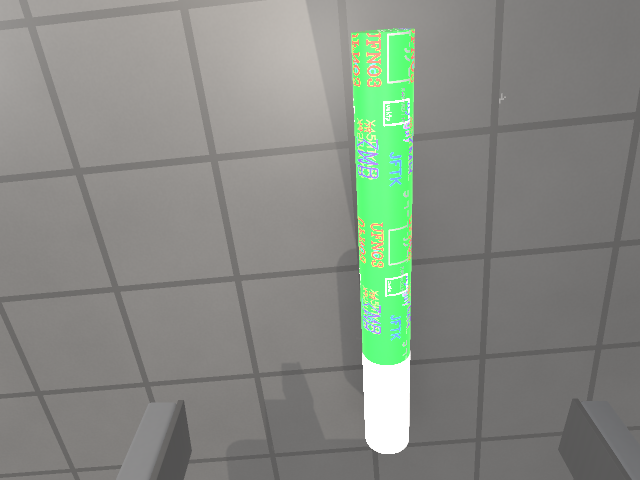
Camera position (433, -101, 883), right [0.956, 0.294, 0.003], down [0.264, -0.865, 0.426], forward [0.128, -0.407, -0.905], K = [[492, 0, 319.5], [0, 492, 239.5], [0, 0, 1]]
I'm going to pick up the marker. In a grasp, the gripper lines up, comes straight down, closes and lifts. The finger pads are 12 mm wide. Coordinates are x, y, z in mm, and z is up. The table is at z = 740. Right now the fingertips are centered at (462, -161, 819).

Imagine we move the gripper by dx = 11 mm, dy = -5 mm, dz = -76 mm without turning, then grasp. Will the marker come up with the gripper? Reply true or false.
true
